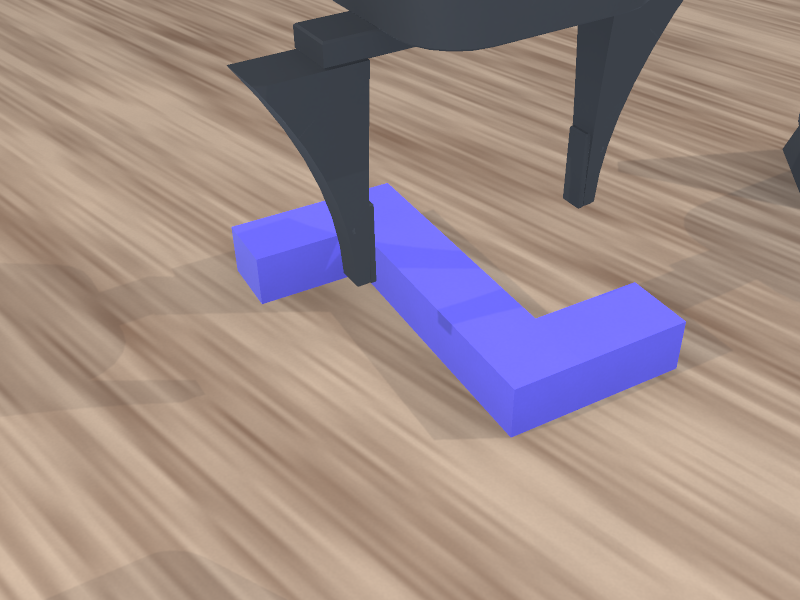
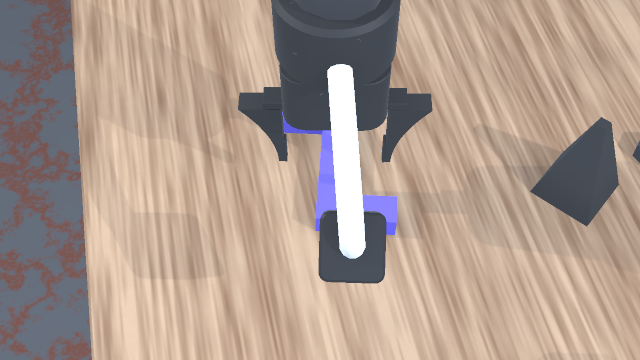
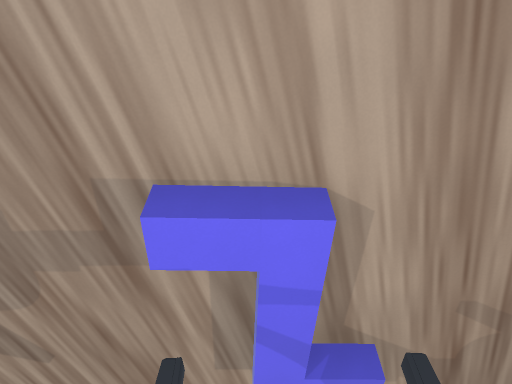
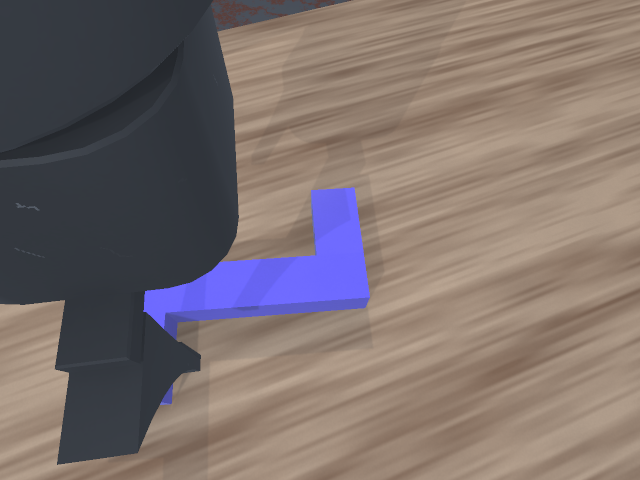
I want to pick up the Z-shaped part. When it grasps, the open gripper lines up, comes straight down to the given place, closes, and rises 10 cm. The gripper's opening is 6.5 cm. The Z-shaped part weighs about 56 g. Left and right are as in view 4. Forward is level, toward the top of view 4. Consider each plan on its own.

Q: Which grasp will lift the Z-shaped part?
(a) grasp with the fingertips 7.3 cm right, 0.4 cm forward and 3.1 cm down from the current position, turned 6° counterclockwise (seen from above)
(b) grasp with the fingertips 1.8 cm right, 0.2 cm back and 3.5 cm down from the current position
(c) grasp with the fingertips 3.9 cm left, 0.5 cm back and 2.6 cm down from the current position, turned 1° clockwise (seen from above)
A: (b)
